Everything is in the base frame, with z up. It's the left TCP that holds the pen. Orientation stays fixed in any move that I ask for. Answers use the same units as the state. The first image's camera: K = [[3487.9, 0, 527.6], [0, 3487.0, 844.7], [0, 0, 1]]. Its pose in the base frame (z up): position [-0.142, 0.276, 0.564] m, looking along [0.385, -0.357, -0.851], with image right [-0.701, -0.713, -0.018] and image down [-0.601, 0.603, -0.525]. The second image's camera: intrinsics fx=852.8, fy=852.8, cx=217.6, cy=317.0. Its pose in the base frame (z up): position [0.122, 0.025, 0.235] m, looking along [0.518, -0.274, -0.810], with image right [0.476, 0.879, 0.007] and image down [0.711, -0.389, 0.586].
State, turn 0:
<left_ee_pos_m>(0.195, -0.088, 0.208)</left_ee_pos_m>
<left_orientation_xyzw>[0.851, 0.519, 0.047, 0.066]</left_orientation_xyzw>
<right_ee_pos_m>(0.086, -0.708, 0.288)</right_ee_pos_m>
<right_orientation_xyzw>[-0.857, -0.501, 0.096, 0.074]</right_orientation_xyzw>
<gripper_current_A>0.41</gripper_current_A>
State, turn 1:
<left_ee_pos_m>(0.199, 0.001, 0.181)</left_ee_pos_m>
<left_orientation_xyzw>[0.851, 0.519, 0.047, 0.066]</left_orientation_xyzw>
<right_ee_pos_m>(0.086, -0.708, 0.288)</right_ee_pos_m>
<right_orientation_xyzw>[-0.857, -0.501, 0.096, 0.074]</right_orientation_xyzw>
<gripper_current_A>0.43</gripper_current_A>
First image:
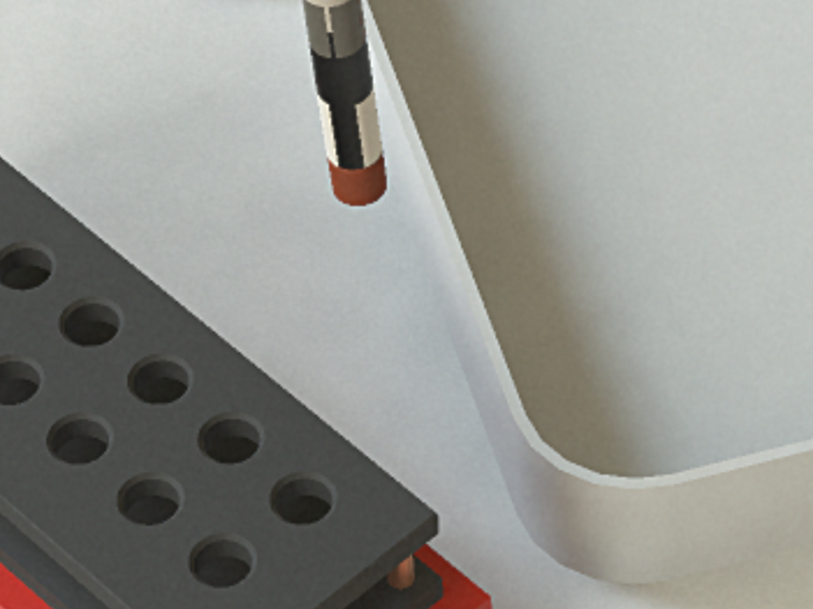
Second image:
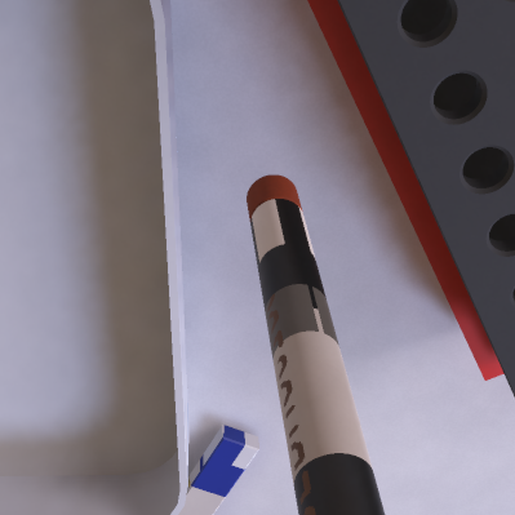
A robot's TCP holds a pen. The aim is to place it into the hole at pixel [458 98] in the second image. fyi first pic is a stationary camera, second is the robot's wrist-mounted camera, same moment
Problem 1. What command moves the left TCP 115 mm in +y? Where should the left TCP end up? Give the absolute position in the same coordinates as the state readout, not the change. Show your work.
Now at (0.199, 0.001, 0.181)
Move by (0.000, 0.115, 0.000)
x: 0.199 + 0.000 = 0.199
y: 0.001 + 0.115 = 0.116
z: 0.181 + 0.000 = 0.181
Final answer: (0.199, 0.116, 0.181)

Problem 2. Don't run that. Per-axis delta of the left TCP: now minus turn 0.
(0.004, 0.089, -0.027)

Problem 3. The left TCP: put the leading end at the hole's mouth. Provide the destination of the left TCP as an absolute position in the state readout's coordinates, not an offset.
(0.212, 0.042, 0.151)
